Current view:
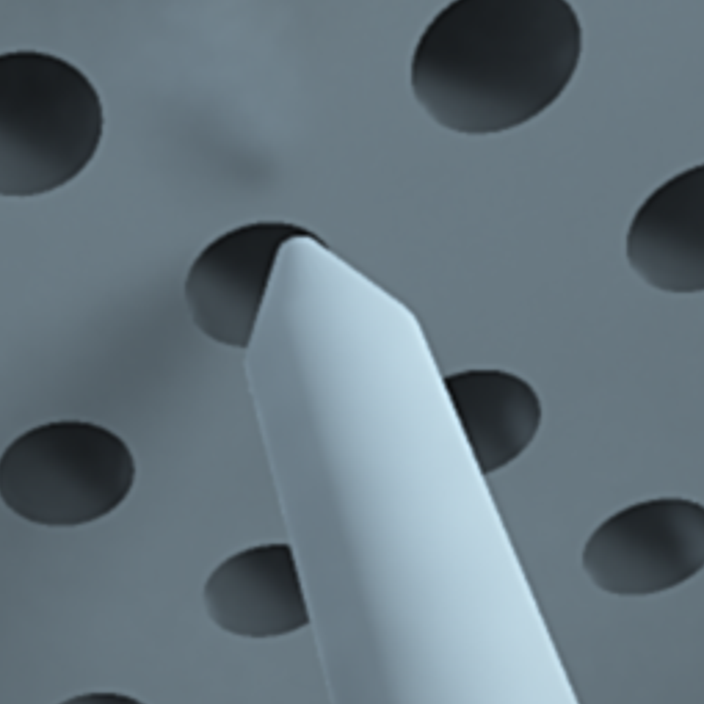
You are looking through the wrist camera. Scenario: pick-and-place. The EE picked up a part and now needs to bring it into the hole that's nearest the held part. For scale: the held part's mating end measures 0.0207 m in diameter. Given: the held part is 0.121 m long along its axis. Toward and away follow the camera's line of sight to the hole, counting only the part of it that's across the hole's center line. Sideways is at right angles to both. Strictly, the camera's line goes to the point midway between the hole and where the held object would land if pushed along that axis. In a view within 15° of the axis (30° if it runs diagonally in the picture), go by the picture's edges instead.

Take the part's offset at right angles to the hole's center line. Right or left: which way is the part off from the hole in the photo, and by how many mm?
Right, 6.5 mm
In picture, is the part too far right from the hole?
Yes
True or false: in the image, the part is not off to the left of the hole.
True
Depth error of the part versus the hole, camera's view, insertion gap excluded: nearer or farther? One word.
nearer
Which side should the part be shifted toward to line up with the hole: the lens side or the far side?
the far side
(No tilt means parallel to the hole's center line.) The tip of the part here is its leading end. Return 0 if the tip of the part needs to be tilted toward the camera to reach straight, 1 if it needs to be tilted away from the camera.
1
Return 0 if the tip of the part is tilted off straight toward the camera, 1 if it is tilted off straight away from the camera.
0
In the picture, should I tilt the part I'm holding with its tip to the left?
Yes
